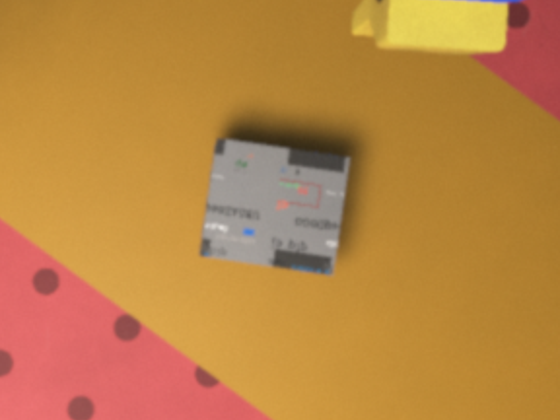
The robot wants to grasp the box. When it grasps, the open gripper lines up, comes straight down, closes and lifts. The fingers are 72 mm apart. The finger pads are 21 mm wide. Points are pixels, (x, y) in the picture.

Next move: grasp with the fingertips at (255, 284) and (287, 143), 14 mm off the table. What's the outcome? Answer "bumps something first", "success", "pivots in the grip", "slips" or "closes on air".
success
